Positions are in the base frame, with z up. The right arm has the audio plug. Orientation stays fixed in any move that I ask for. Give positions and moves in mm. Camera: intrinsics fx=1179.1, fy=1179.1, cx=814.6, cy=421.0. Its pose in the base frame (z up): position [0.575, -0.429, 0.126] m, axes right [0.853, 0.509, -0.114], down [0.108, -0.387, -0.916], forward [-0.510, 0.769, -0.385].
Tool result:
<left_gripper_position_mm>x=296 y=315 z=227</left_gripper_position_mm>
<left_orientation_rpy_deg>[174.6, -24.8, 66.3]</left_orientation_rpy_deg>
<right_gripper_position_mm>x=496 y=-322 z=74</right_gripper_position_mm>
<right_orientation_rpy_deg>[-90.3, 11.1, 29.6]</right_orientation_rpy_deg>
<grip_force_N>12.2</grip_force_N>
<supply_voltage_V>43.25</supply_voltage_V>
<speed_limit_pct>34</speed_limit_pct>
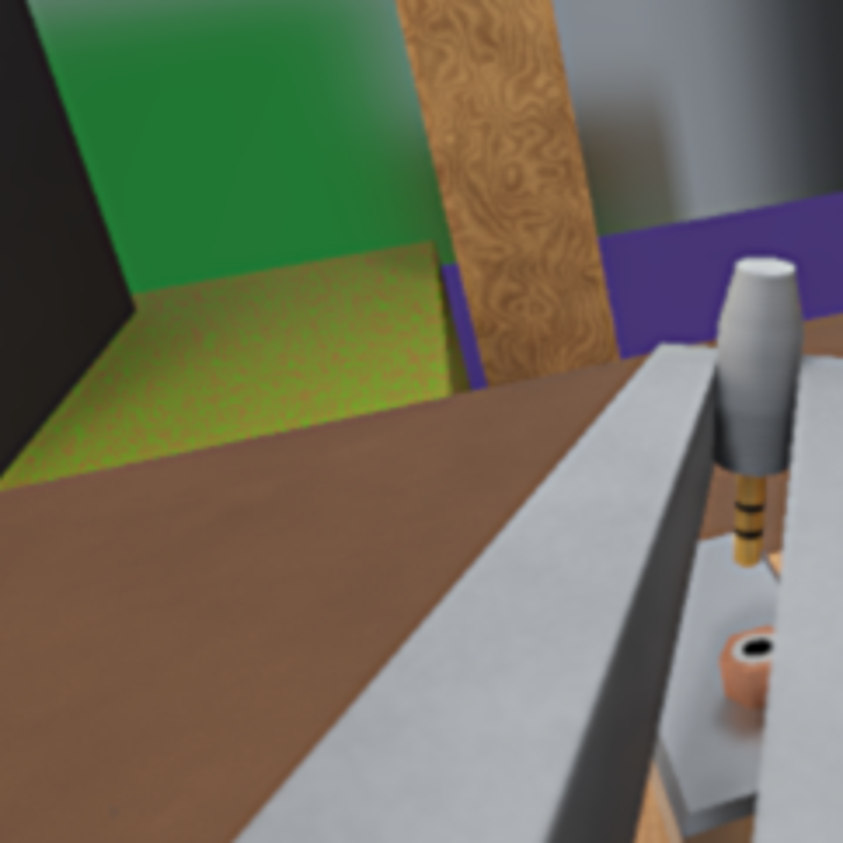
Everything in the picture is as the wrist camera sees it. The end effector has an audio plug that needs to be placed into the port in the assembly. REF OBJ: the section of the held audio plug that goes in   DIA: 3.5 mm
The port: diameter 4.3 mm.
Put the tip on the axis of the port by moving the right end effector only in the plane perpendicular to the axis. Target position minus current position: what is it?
x=0 y=0 z=0
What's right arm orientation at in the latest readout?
[-90.3, 11.1, 29.6]
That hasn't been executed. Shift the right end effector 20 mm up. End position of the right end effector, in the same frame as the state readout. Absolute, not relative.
x=496 y=-322 z=94
